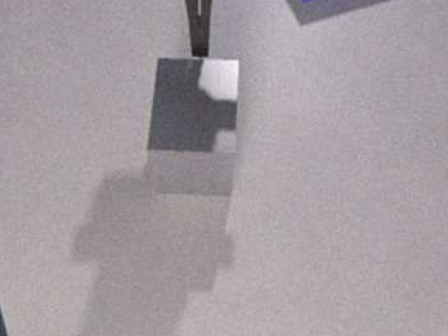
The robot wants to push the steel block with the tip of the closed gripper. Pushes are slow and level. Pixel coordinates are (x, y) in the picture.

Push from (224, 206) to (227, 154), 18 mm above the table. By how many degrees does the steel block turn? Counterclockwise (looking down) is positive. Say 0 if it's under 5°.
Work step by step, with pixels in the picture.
In the picture, it goes mostly up.
The center of mass is at (195, 129). Projected to the push's height, it's at (196, 140).
The push's line passes right of the center of mass.
Pushing up, right of the center of mass, turns it counterclockwise.
Answer: 18
